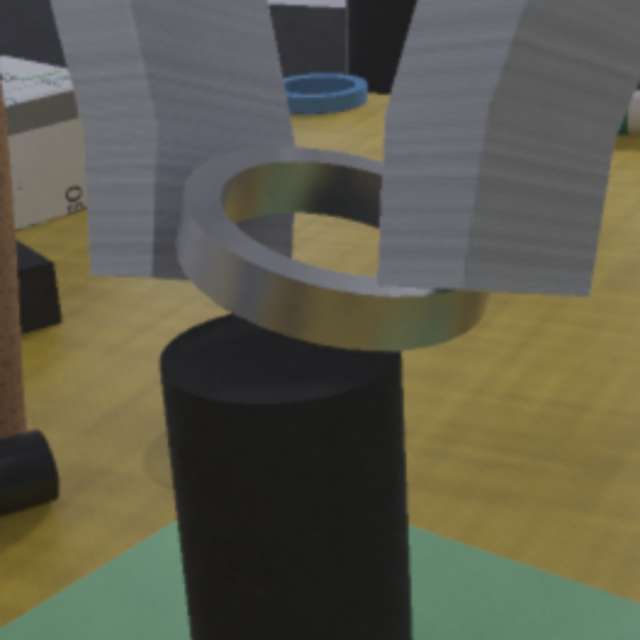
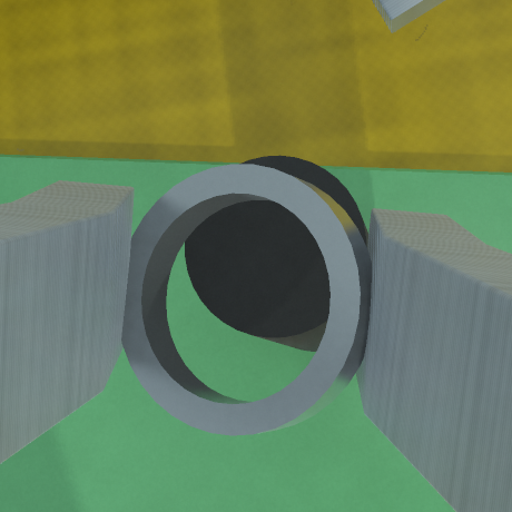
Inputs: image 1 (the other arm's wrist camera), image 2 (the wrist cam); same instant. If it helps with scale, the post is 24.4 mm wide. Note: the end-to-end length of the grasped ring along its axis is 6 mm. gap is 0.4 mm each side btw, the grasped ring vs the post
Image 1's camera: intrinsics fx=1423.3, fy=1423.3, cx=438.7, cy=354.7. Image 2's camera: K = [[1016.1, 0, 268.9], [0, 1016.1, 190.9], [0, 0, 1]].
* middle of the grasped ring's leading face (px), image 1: (333, 269)
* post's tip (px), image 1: (281, 350)
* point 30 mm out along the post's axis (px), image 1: (258, 53)
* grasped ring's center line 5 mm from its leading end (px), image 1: (343, 226)
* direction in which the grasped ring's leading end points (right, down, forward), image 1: [-0.22, 0.84, 0.49]
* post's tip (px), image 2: (274, 245)
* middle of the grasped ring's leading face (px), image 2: (253, 299)
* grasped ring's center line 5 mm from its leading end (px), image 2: (236, 297)
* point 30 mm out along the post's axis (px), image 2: (231, 205)
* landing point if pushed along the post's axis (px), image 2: (262, 303)
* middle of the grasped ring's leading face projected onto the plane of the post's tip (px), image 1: (337, 327)
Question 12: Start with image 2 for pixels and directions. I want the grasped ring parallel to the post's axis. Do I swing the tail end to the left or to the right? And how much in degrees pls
15° right
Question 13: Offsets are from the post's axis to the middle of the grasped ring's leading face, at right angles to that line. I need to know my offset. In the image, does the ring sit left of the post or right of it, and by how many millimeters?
Left of it, 2 mm
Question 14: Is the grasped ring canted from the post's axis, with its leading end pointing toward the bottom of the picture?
no
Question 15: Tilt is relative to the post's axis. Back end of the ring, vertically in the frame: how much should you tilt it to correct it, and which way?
2°, up
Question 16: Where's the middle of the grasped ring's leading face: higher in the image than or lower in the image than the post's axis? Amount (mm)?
8 mm lower
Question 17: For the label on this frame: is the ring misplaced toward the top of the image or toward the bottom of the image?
Bottom
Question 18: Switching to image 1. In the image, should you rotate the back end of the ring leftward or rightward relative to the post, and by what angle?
Leftward, 13°
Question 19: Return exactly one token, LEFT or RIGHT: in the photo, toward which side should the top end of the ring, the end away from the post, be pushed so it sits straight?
LEFT
